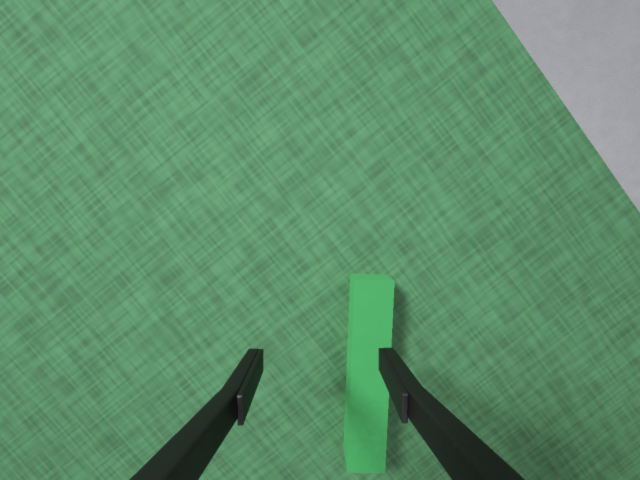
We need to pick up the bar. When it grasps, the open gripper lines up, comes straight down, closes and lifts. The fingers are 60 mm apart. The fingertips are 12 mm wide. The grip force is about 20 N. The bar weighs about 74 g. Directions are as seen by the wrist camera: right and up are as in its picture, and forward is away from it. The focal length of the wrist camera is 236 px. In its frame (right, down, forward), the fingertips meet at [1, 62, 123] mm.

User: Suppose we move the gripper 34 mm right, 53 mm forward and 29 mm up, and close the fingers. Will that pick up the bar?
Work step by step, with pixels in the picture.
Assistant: Open fingertips: [326, 284] and [406, 284]
Their height above the table: 8 mm
Way in: clear.
The fingers overlap it by 13 mm from their tips.
Width at the pads: 27 mm
Once gripped, the pads press on it head-on.
Weight: about 74 g
Center of mass: [367, 369], 65 mm horizontally from the middle of where it's gripped
The pads can hold that.
Answer: Yes

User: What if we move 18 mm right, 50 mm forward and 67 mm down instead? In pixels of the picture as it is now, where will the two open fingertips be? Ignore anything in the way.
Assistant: [303, 416] and [385, 415]

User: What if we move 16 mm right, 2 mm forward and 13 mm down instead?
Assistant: [295, 381] and [407, 380]
